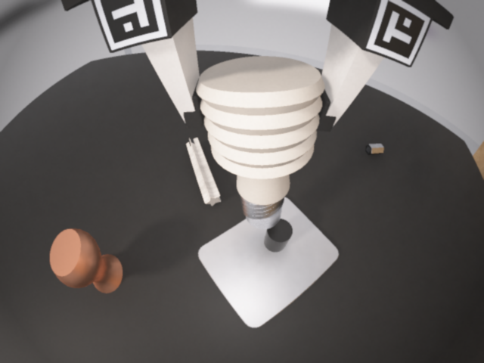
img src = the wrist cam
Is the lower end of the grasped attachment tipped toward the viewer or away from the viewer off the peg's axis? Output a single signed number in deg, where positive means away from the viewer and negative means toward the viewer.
0.0
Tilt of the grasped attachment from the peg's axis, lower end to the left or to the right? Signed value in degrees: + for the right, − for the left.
5.3
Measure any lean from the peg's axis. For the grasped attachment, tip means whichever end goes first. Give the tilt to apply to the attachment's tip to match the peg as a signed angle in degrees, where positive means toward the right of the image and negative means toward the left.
-5.3°
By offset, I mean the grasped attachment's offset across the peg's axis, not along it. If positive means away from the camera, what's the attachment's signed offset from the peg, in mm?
+3.2 mm
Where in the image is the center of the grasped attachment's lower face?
(263, 213)
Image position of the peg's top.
(280, 230)
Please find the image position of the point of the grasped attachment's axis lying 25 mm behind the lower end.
(263, 189)
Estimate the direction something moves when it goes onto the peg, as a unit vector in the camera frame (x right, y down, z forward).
[0.00, 0.62, 0.79]
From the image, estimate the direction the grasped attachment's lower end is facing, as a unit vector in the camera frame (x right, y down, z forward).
[0.09, 0.64, 0.77]
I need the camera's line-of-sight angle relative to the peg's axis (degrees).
25.8
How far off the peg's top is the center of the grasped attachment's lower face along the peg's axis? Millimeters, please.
9.8 mm
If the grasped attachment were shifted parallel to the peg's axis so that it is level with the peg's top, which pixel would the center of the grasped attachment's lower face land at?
(262, 220)
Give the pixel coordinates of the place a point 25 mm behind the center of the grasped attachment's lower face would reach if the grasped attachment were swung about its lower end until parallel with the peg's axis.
(267, 190)
